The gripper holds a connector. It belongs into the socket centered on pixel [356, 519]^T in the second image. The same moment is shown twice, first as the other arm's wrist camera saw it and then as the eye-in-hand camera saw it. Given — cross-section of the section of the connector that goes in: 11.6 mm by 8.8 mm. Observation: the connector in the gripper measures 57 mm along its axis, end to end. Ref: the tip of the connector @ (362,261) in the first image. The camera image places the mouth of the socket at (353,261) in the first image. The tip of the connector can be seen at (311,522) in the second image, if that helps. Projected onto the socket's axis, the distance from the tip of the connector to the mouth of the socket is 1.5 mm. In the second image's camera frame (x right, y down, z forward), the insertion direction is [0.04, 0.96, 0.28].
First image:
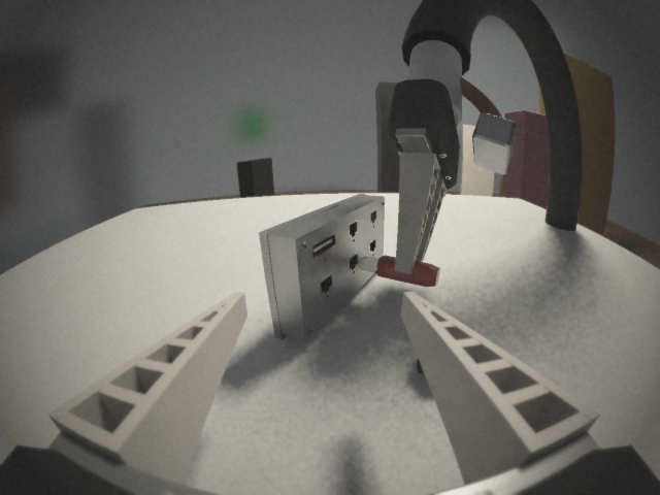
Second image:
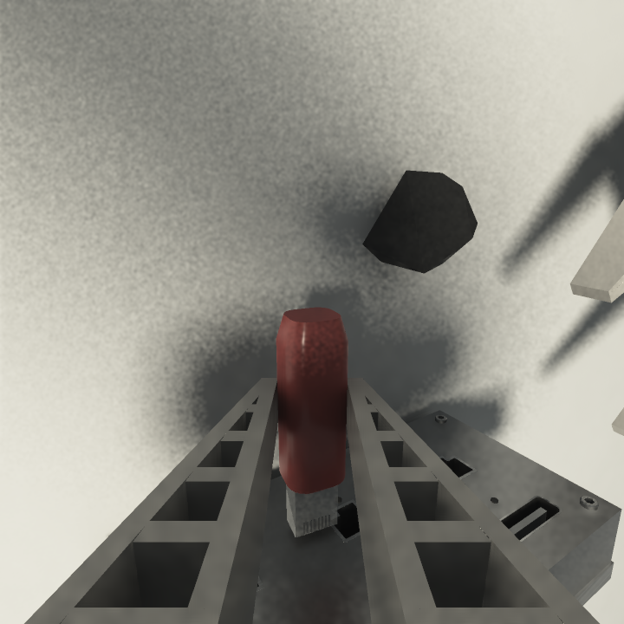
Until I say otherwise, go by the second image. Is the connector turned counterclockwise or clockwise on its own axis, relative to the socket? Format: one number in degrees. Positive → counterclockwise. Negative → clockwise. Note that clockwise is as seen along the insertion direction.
-8
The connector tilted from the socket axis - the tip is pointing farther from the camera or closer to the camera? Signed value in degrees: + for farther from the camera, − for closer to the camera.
-1
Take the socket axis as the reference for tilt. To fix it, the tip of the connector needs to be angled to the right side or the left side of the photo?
It needs to be angled to the right side.
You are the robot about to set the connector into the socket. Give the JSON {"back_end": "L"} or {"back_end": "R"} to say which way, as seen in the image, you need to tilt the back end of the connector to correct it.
{"back_end": "L"}
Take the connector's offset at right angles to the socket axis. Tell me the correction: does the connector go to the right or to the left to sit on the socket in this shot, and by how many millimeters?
To the right, 12 millimeters
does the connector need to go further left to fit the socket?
no
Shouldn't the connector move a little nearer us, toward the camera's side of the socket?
No
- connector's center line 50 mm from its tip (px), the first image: (428,275)
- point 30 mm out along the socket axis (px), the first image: (394,269)
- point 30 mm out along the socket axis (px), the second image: (355,420)
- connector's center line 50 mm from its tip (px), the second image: (311,342)
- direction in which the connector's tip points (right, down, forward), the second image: [0.00, 0.96, 0.27]
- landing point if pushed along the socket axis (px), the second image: (312,527)
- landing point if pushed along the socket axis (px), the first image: (360,261)
